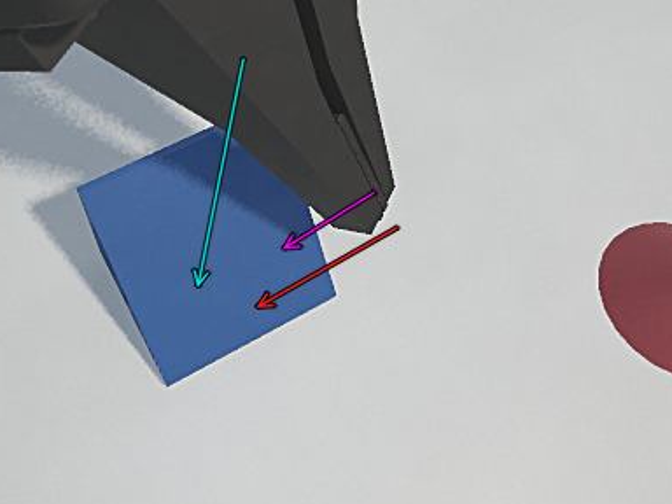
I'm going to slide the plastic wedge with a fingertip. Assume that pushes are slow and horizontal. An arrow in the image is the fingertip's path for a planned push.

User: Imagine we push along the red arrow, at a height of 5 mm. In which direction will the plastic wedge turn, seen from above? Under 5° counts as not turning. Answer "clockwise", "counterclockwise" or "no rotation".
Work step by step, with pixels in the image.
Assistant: The push goes from [396, 227] to [258, 306].
In the image, it goes mostly left.
The center of mass is at [206, 237]. Projected to the push's height, it's at [205, 250].
The push's line passes below the center of mass.
Pushing left, below the center of mass, turns it clockwise.
Answer: clockwise
